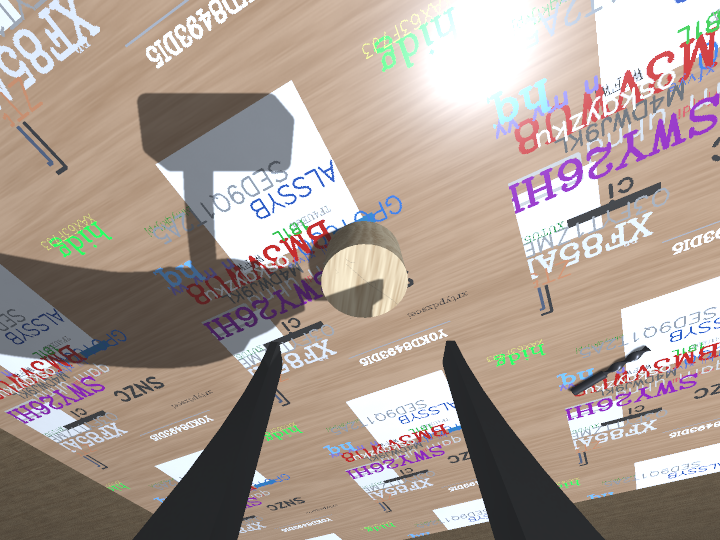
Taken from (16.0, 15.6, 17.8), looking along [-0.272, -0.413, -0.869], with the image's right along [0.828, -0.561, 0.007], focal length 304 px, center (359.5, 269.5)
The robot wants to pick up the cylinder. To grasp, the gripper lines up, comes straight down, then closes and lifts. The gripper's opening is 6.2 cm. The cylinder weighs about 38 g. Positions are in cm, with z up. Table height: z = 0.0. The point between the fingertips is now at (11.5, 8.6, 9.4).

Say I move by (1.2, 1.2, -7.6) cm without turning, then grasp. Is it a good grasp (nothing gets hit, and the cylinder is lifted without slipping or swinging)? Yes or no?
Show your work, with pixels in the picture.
Open fingertips: (312, 233) and (420, 232)
Their height above the table: 1.7 cm
Way in: clear.
The fingers overlap it by 1.7 cm from their tips.
They only catch its edge, so the first finger pushes it aside.
Answer: No
